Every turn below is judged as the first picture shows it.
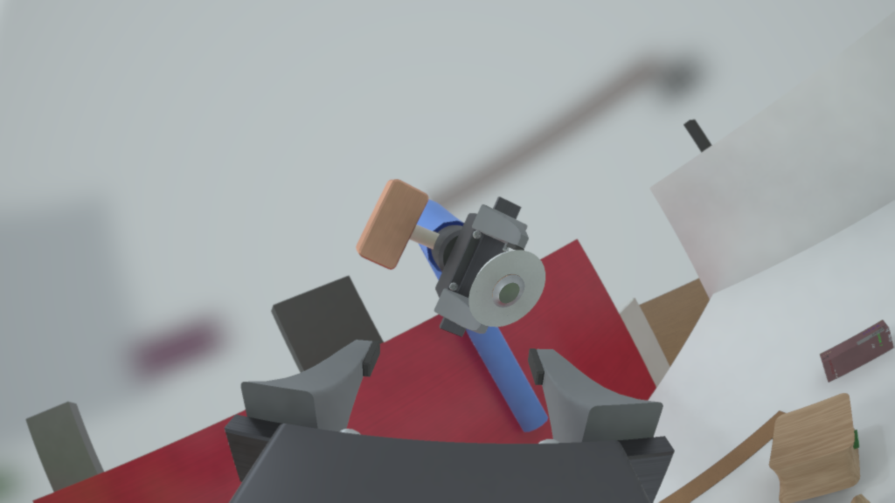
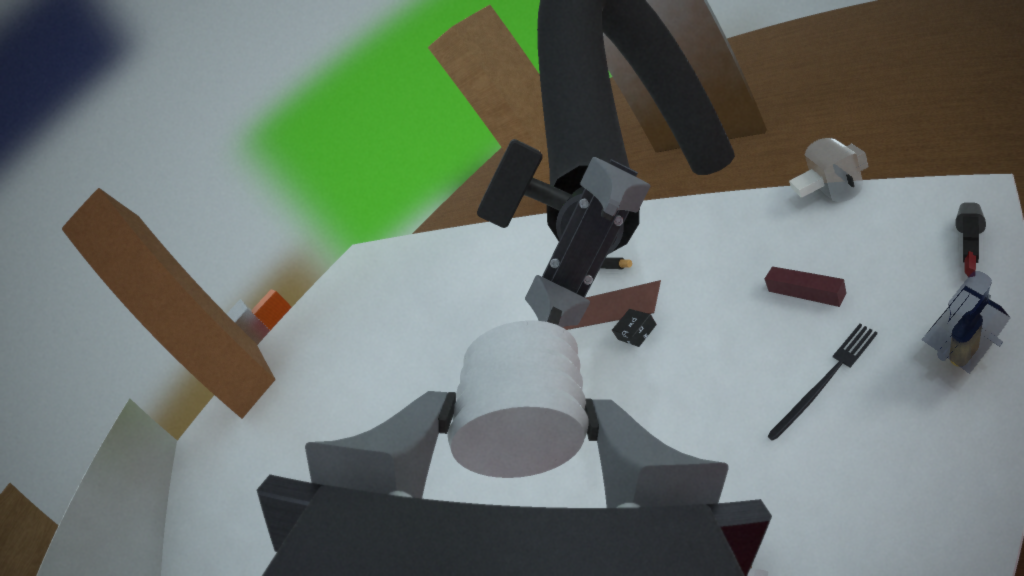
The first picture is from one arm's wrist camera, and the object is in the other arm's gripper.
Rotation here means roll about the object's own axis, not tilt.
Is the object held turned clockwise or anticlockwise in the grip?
Clockwise
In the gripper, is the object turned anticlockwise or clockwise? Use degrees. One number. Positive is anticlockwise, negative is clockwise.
-20
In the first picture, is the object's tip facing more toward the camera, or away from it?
Toward
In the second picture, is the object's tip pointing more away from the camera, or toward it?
Away
